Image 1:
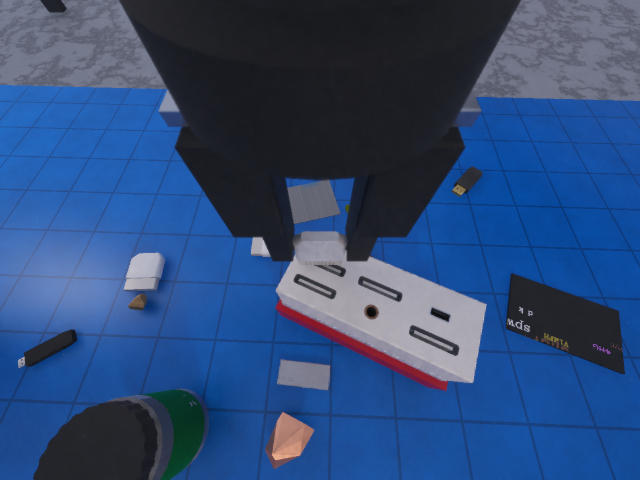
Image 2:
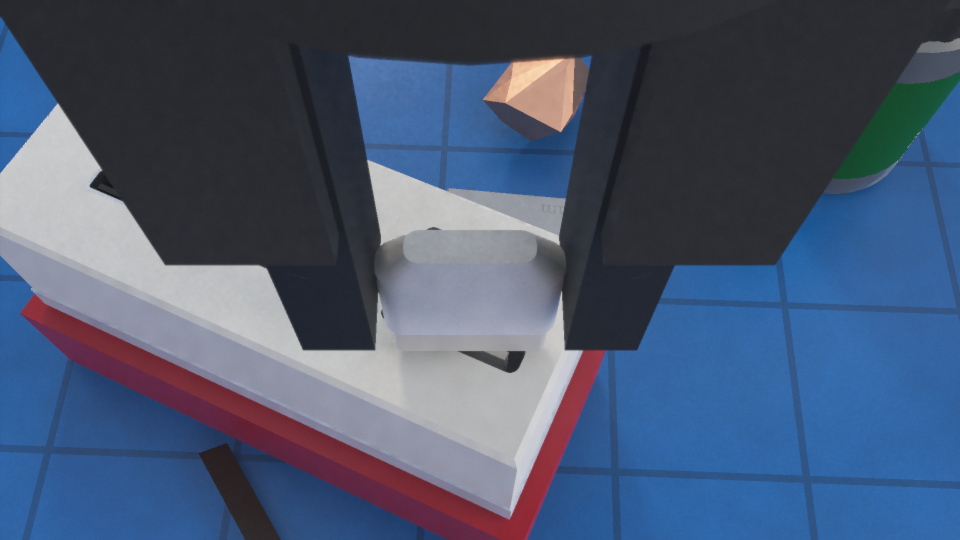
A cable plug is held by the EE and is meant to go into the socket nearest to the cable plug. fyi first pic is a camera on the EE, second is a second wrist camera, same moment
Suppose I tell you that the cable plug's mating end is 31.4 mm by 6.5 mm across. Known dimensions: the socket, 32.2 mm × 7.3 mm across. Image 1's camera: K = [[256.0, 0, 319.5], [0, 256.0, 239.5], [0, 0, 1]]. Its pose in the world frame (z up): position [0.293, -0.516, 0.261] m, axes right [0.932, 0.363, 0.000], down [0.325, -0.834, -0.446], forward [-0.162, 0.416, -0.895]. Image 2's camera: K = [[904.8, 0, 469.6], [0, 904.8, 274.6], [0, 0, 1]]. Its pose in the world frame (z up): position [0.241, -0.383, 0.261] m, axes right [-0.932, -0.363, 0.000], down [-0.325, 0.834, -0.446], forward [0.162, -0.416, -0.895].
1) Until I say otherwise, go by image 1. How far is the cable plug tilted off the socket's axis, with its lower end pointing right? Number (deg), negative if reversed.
0

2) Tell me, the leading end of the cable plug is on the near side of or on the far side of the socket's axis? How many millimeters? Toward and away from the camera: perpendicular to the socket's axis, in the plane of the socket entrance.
Far side, 2 mm

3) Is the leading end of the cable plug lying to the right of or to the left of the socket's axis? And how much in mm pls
Left, 4 mm

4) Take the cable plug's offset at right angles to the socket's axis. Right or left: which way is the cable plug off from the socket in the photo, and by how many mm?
Left, 4 mm

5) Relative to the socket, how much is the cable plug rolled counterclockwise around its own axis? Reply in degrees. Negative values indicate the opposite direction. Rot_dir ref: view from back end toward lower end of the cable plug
+25

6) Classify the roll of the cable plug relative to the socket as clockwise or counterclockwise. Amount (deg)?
Counterclockwise, 25°

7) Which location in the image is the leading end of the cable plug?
[320, 261]

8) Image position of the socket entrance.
[325, 264]

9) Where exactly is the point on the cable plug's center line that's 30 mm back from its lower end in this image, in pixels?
[320, 243]

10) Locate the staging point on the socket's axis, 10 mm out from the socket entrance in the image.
[325, 259]

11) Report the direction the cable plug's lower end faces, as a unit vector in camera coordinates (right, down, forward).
[0.00, 0.45, 0.89]

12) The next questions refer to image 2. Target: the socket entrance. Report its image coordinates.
[452, 331]

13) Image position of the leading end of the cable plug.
[470, 336]

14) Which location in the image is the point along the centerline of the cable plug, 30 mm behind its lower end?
[470, 272]

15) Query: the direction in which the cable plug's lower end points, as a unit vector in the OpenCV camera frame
[0.00, 0.45, 0.89]

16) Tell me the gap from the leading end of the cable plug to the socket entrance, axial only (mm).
2 mm

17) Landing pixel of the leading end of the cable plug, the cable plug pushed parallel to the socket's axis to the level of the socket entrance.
[470, 341]

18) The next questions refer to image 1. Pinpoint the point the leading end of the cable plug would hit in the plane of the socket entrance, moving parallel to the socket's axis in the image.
[320, 262]

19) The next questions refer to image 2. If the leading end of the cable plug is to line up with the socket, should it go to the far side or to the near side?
Far side

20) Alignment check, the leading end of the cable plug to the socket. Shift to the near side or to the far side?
Far side
